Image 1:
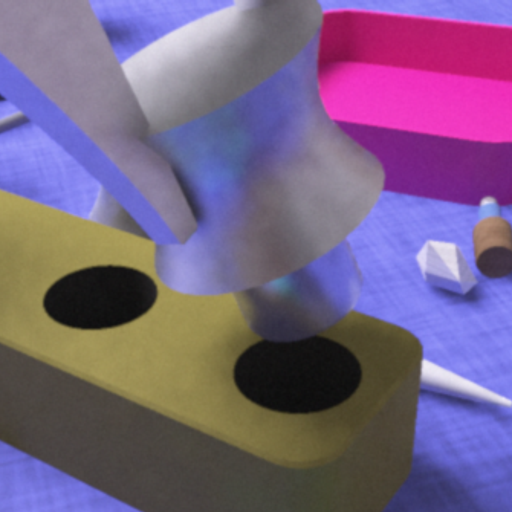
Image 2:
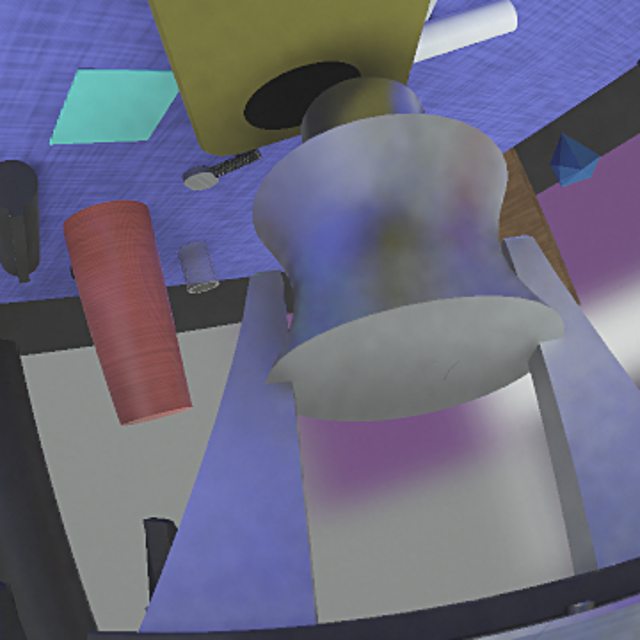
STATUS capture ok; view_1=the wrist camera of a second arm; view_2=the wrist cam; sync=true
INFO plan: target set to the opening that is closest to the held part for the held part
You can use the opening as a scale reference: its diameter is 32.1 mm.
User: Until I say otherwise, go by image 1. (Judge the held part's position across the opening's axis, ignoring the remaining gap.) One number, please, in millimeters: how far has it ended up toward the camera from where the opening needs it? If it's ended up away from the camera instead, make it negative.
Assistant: -11.6 mm

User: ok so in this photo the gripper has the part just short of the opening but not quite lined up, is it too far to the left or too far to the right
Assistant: too far to the right

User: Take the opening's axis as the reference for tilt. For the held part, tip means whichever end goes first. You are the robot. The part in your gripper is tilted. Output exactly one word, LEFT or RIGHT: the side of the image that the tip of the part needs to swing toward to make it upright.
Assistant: LEFT

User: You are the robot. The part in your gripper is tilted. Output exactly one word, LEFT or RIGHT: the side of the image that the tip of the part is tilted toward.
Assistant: RIGHT
